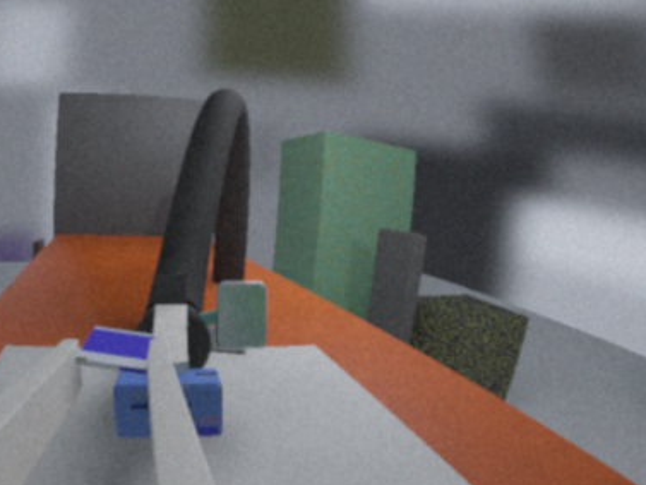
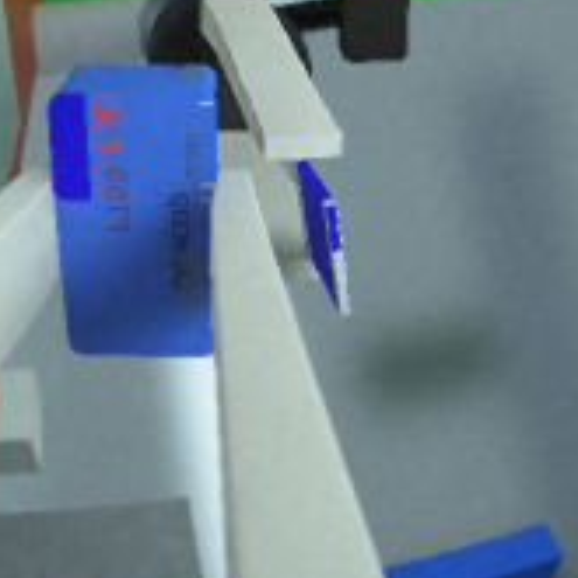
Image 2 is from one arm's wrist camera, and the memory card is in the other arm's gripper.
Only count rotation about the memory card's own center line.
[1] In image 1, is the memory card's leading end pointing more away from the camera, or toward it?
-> Away
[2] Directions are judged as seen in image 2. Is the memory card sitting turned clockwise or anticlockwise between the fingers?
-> Anticlockwise
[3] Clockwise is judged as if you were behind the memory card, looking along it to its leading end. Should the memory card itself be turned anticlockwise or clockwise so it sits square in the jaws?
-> Anticlockwise
